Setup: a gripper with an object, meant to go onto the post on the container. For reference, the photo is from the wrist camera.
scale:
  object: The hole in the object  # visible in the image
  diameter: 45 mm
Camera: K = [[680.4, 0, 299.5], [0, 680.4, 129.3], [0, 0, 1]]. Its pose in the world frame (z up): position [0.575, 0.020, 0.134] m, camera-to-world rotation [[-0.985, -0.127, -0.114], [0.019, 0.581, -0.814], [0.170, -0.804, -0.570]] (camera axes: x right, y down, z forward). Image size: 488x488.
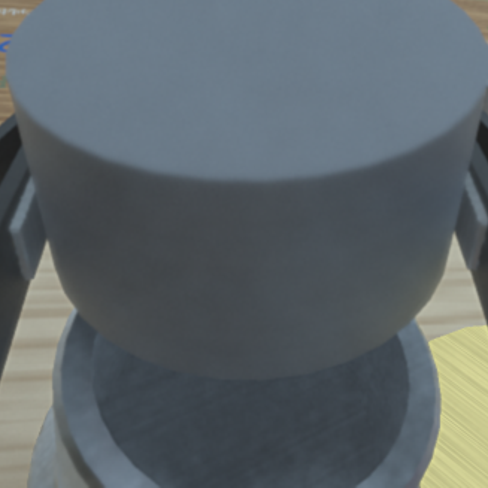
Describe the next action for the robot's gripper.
Swing the object's upper end 7.9° right, pivoting on its lower end. Move the object 3.3 mm right and 13.1 mm to the near side. Then slide it straight on.

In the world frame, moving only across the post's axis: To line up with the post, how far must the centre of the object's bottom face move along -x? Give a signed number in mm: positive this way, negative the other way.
1.8

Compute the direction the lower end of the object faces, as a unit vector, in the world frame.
[-0.14, 0.00, -0.99]

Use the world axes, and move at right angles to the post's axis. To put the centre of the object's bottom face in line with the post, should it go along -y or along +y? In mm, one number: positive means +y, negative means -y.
13.4

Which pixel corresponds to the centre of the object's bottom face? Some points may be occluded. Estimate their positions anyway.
[254, 211]

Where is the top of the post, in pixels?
[255, 352]

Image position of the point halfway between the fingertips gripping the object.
[253, 111]

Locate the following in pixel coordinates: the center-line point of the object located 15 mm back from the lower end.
[254, 110]

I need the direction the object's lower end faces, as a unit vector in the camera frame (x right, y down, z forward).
[-0.03, 0.81, 0.58]

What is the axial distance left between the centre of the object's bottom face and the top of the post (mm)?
9.5

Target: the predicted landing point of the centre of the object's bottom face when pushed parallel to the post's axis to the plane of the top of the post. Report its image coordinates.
[245, 264]

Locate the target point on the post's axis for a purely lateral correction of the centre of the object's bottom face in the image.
[267, 298]
